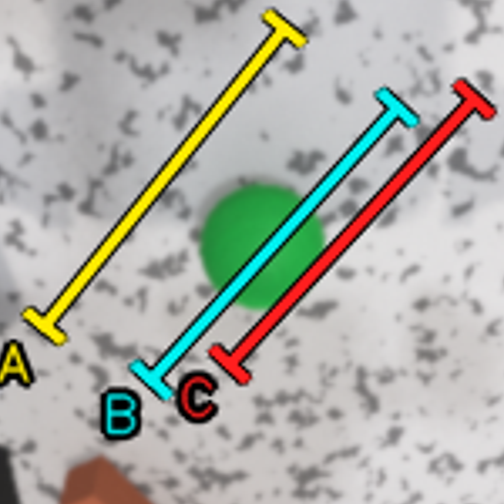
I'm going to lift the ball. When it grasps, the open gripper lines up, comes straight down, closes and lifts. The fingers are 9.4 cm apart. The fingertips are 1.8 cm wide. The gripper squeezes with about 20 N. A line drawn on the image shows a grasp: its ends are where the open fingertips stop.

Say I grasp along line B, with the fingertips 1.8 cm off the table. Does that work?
Yes.
